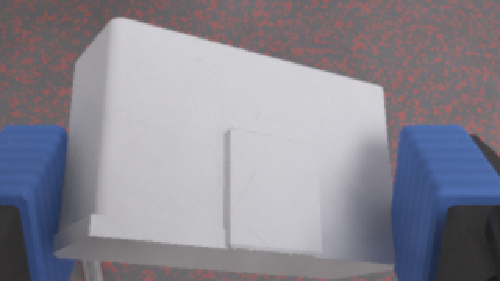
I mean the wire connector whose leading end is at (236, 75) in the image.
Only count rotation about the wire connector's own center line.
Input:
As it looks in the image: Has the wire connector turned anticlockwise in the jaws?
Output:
No
